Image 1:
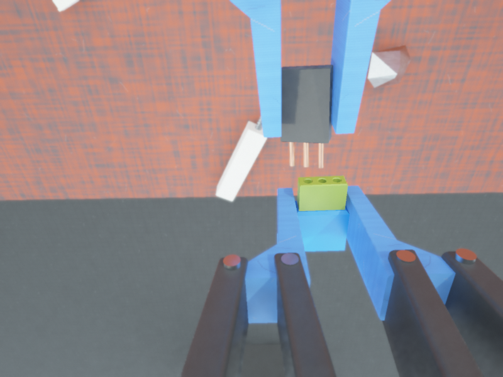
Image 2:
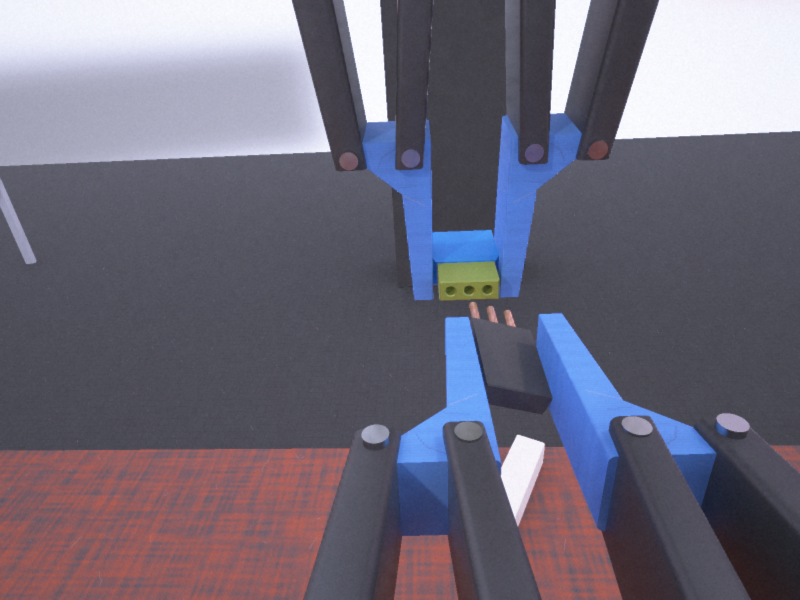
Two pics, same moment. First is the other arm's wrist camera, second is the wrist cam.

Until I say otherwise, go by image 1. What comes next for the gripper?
Swing the grasped pin connector's tail end 3° to the right and 4° toward the viewer, pivoting on its tip. Turn it 20° anticlockwise, as seen from its tail end. Shift the grasped pin connector 5.9 mm to the right and 2.4 mm toward the viewer. Then slide it straight in.

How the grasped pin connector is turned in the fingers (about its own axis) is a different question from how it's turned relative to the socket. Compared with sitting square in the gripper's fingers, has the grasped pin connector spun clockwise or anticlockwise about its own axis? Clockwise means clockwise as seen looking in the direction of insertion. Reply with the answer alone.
Clockwise
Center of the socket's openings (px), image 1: (322, 180)
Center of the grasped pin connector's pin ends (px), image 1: (306, 166)
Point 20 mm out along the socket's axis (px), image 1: (326, 126)
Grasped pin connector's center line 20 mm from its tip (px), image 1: (305, 110)
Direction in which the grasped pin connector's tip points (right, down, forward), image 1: [0.09, 0.88, 0.46]
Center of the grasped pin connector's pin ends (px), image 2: (490, 308)
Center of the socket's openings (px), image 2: (469, 290)
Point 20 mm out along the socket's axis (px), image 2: (477, 333)
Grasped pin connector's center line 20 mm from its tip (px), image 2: (504, 358)
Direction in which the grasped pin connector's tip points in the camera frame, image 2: [-0.03, -0.59, 0.80]
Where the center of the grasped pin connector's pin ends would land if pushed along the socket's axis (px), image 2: (488, 300)
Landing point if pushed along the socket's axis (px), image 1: (305, 176)

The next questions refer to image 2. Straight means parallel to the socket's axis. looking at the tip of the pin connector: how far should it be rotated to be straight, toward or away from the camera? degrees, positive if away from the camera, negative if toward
+5°
